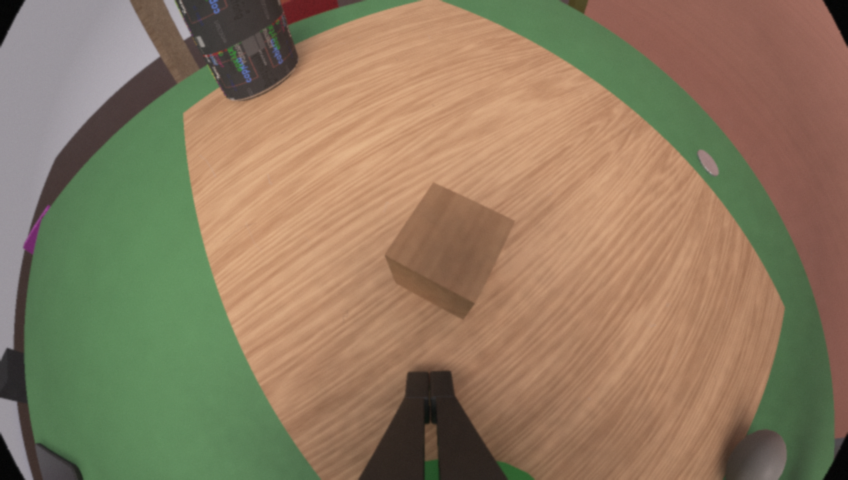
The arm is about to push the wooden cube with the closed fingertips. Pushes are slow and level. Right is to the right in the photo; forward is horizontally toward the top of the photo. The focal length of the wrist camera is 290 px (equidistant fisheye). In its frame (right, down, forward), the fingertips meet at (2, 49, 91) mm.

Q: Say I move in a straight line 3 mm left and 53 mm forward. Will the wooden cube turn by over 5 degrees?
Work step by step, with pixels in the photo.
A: The push goes from (429, 384) to (421, 243).
In the photo, it goes mostly up.
The center of mass is at (449, 255). Projected to the push's height, it's at (447, 265).
The push's line passes left of the center of mass.
Pushing up, left of the center of mass, turns it clockwise.
Answer: Yes.
